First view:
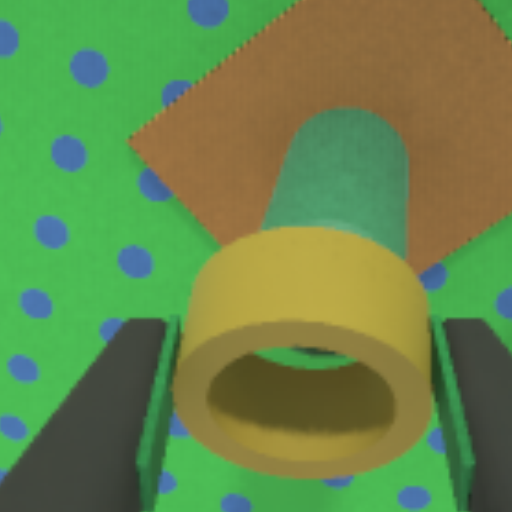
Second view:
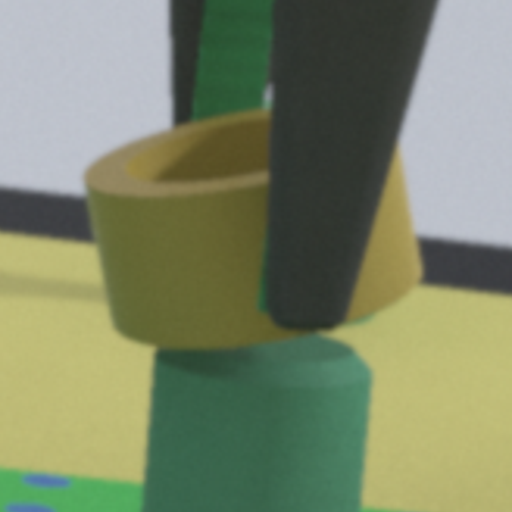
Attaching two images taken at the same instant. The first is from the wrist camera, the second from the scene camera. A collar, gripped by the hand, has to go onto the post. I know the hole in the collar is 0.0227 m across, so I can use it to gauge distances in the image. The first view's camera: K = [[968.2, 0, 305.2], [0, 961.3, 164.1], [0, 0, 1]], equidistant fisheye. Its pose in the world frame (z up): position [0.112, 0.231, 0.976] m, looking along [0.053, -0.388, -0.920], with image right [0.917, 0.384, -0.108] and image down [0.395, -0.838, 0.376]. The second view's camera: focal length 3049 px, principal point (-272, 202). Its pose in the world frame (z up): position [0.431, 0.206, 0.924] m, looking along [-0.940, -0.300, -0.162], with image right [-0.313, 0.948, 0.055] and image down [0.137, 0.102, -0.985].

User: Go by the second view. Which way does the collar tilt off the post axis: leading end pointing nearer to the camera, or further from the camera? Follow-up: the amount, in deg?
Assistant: further, 7°
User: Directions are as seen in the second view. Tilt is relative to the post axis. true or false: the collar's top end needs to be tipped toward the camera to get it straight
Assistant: false
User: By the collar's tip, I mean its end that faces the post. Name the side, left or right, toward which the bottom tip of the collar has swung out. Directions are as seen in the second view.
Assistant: right
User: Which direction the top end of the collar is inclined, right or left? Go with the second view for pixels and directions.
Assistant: It is inclined to the left.
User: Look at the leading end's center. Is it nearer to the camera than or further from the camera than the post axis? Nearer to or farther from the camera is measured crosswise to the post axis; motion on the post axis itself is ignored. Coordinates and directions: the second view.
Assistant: further
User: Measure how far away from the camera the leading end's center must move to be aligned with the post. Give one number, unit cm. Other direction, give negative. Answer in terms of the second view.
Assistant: -0.1
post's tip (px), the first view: (322, 298)
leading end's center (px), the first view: (309, 313)
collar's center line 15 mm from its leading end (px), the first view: (301, 403)
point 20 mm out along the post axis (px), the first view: (306, 382)
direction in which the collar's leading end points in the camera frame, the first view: [0.06, -0.61, 0.79]
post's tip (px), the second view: (264, 342)
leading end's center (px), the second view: (265, 298)
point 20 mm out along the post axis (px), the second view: (281, 146)
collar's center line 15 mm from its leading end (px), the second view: (239, 155)
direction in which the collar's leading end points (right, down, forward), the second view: [0.21, 0.95, 0.22]
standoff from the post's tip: 0.4 cm
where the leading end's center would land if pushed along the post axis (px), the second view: (261, 340)
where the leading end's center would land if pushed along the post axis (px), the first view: (312, 297)
